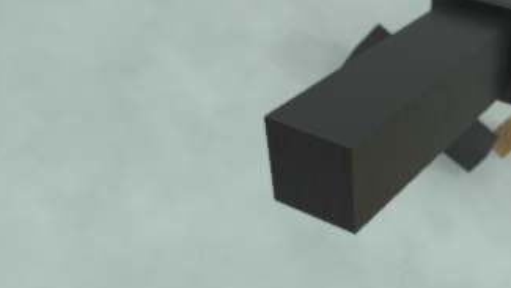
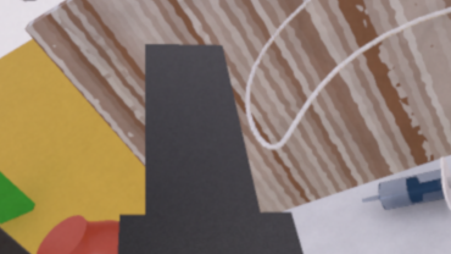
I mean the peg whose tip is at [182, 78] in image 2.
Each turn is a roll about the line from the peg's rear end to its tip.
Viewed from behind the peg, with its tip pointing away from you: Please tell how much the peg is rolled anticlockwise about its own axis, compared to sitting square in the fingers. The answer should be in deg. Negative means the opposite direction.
-7

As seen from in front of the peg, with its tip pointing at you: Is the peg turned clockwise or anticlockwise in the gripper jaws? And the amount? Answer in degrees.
Anticlockwise, 7°

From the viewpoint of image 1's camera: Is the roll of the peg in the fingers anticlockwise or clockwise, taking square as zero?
Anticlockwise

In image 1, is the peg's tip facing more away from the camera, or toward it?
Toward
